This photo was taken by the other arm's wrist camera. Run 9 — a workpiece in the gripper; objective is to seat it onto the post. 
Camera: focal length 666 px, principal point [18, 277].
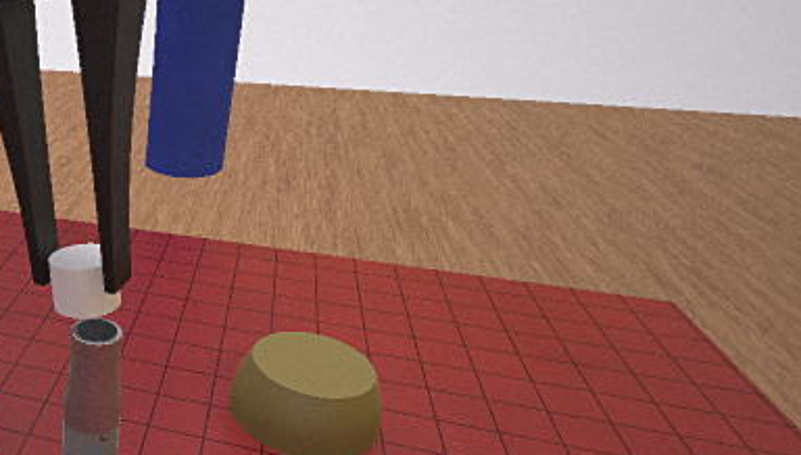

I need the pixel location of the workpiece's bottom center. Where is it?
[87, 303]
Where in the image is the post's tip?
[96, 330]
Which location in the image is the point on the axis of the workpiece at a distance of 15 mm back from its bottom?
[82, 259]
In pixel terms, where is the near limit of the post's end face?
[96, 343]
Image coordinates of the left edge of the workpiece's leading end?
[54, 306]
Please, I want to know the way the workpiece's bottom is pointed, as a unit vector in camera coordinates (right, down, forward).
[0.14, 0.91, 0.39]
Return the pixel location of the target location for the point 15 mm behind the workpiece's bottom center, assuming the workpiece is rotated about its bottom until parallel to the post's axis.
[89, 260]
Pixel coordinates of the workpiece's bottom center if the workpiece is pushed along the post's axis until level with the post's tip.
[86, 325]
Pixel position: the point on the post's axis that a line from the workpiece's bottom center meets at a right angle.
[97, 307]
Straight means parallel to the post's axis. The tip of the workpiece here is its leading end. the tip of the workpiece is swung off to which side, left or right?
right
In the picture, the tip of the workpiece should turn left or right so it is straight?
left
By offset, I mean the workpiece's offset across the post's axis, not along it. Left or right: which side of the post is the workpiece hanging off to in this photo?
left
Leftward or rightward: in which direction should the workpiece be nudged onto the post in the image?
Rightward
